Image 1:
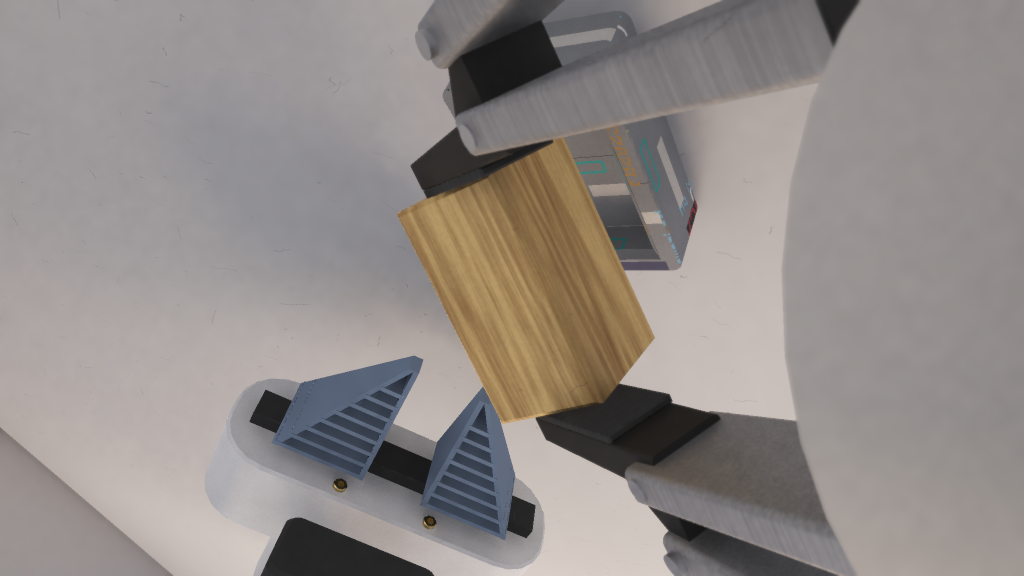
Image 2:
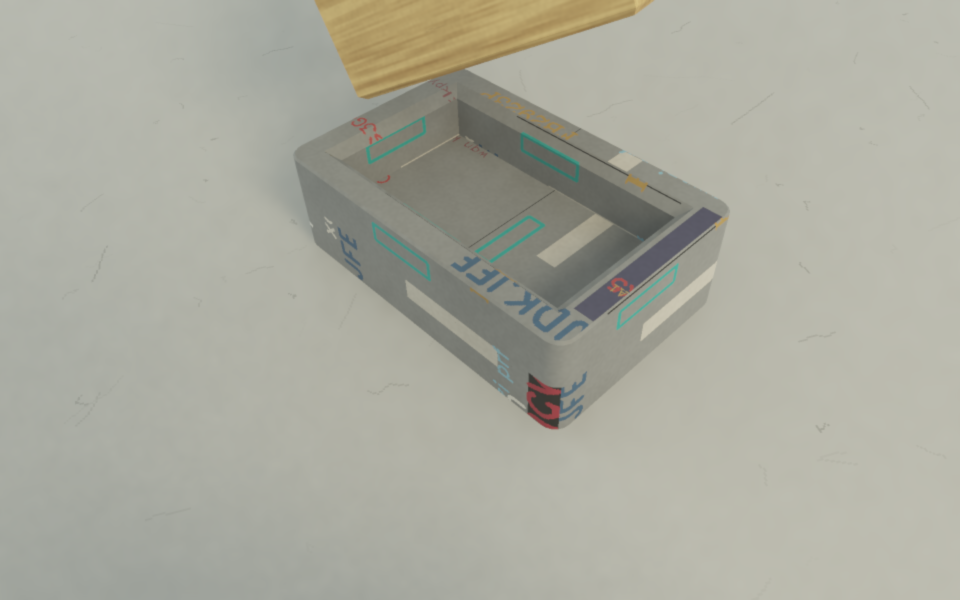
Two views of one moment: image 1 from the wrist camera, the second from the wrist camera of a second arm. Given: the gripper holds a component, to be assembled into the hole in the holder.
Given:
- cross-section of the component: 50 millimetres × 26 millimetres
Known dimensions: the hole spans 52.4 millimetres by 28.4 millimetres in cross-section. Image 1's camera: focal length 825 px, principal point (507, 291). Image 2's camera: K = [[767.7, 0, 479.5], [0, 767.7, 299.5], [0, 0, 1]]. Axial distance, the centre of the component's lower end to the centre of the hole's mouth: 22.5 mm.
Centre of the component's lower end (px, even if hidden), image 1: (563, 252)
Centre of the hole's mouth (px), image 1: (567, 186)
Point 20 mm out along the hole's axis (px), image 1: (543, 247)
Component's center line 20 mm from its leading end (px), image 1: (522, 286)
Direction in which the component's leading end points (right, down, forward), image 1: [0.48, -0.39, 0.78]
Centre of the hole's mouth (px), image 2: (499, 177)
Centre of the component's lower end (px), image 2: (522, 37)
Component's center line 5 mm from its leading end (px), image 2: (511, 5)
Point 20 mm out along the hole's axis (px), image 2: (497, 71)
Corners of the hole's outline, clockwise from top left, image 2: (339, 151), (456, 89), (676, 207), (557, 298)
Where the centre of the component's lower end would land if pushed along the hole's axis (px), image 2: (521, 158)
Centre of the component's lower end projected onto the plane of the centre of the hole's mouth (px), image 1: (590, 182)
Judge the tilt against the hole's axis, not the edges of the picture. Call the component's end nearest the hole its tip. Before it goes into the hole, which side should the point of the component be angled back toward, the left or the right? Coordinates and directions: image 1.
It should be angled back toward the left.
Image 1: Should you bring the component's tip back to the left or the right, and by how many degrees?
The left, 16°
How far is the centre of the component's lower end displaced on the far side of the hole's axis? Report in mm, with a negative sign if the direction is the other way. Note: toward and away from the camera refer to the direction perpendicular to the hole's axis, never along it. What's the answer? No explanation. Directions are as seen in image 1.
-4.7
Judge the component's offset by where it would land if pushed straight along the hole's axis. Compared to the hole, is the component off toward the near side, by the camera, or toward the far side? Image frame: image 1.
Toward the near side, 4.7 mm.
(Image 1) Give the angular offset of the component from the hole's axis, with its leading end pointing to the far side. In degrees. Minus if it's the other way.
24
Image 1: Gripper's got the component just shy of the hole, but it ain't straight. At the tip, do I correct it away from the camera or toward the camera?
Toward
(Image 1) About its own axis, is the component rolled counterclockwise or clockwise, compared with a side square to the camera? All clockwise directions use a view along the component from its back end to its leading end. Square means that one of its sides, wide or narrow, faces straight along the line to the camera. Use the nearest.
Clockwise
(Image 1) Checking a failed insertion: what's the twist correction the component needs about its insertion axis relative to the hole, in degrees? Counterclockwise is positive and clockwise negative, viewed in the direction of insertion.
-17°
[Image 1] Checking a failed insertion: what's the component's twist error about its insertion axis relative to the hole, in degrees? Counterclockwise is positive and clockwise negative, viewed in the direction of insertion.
17°
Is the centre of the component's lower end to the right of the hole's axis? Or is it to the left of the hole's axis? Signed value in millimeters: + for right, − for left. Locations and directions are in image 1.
4.8
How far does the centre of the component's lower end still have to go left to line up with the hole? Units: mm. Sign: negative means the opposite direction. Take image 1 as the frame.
4.8
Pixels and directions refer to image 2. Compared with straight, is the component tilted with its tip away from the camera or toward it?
It's tilted with its tip toward the camera.
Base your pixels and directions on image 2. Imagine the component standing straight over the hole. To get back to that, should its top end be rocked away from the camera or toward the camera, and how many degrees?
Toward the camera, 21 degrees.
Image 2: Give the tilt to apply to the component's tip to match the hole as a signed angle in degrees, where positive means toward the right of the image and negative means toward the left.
-20°
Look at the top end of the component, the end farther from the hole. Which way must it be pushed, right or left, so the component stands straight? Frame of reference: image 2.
Right
